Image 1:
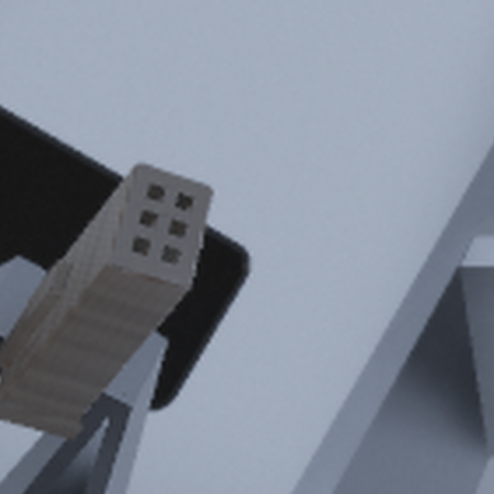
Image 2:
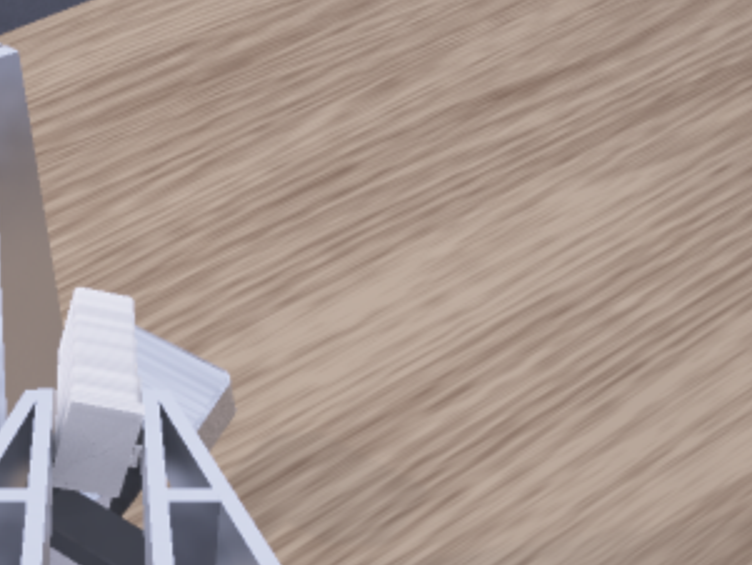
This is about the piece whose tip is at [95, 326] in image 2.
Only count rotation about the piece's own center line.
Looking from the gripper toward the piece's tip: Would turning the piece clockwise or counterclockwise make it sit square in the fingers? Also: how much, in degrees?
counterclockwise, 13.0 degrees
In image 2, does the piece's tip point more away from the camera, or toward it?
away
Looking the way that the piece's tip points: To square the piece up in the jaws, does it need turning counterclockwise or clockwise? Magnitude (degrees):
counterclockwise, 13.0 degrees
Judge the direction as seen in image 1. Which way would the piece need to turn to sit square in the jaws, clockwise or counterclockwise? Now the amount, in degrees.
clockwise, 13.0 degrees
